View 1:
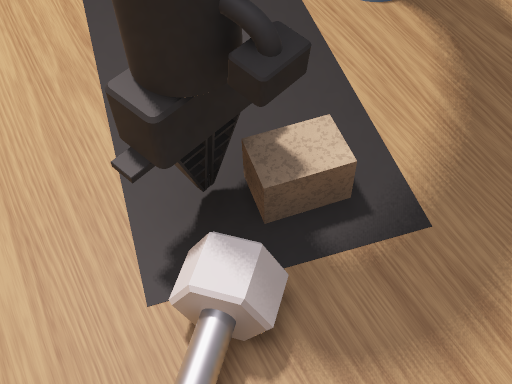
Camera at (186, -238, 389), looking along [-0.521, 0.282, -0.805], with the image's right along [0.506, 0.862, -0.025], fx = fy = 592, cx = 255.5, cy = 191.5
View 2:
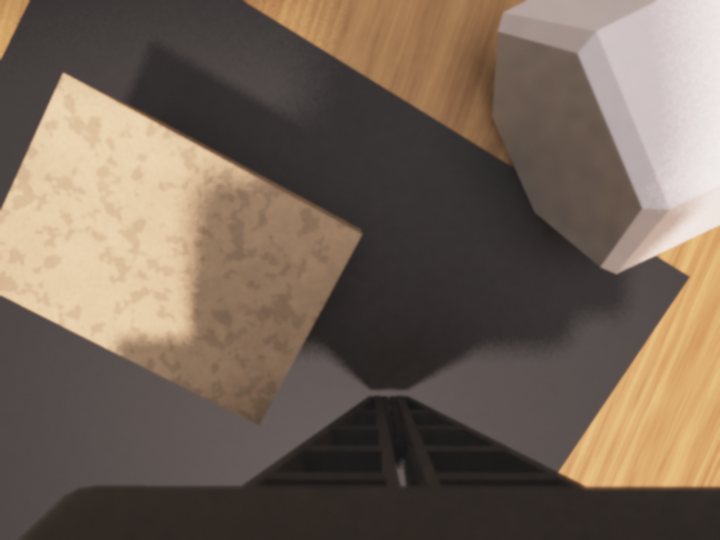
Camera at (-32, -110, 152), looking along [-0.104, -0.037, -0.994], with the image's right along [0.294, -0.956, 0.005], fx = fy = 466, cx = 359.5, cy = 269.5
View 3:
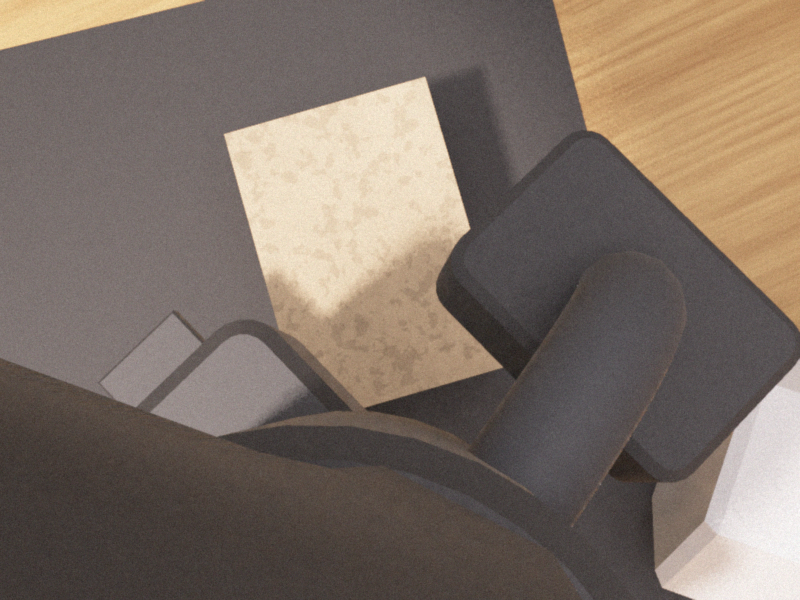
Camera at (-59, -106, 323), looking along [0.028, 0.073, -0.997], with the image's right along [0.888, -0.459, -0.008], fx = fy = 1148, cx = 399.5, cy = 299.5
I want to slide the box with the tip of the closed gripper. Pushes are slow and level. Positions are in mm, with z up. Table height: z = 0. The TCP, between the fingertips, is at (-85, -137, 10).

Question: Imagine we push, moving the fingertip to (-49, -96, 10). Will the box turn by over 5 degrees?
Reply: Yes

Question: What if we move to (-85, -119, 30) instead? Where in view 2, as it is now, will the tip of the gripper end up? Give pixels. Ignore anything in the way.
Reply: (332, 416)

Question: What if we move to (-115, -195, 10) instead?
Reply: (530, 538)

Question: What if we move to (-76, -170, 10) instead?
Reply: (498, 410)

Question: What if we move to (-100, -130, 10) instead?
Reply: (354, 442)

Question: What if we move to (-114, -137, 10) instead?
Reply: (361, 489)

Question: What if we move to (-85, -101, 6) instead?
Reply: (283, 369)
